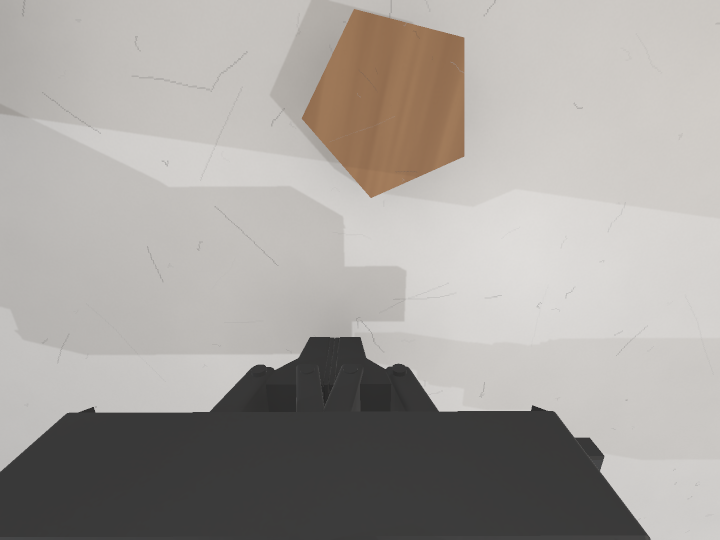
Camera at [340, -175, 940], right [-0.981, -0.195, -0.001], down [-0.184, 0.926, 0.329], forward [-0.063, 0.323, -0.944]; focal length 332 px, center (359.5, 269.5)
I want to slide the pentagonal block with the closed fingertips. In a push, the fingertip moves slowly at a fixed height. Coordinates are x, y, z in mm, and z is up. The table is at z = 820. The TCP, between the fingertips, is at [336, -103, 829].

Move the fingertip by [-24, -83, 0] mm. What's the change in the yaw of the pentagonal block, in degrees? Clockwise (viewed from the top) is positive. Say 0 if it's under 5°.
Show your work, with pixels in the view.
The push goes from [335, 351] to [456, 136].
In the view, it goes mostly up.
The center of mass is at [388, 112].
The push's line passes right of the center of mass.
Pushing up, right of the center of mass, turns it counterclockwise.
Answer: -23
